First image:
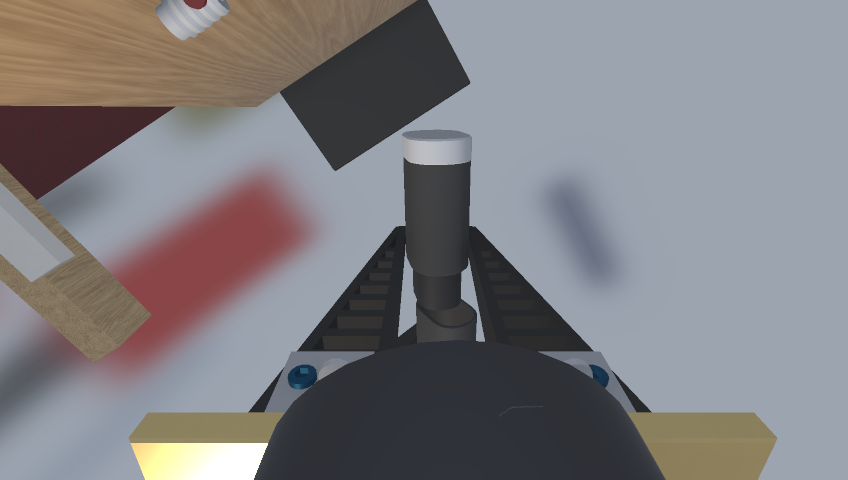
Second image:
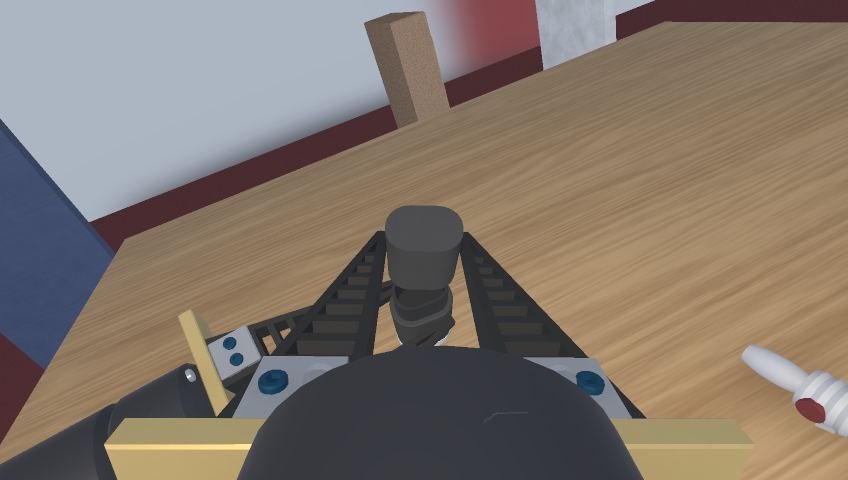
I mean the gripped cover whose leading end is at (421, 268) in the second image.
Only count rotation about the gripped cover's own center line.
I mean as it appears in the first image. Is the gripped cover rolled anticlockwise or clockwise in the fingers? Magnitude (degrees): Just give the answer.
0°
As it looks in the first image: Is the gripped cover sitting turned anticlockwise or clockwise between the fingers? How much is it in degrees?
0°
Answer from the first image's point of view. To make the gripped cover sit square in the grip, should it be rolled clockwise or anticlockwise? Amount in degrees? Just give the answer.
0°
